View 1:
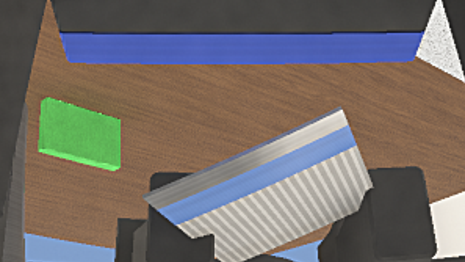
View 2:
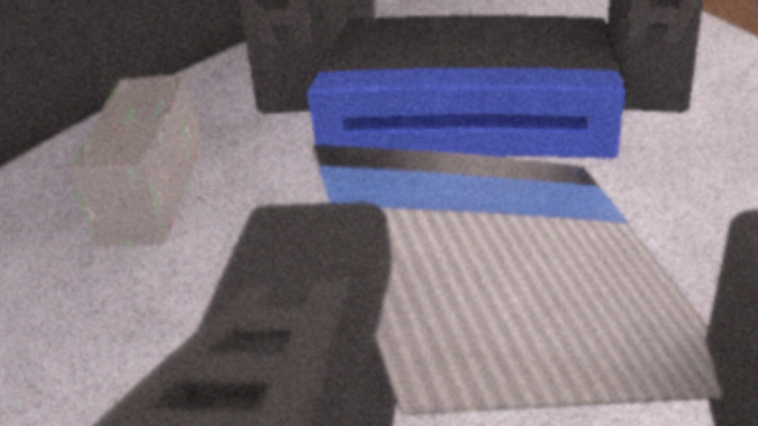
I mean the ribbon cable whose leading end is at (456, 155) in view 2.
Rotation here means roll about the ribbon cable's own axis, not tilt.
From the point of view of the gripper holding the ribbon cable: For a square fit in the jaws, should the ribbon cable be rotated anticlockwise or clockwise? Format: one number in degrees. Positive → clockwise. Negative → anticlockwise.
-17

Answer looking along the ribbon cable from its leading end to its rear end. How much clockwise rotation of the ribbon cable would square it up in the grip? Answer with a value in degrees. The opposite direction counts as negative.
17

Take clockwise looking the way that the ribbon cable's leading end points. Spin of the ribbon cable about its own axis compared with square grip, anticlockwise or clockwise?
clockwise

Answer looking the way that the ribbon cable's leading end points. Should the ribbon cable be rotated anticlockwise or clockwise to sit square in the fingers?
anticlockwise

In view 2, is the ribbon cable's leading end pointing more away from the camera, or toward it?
away
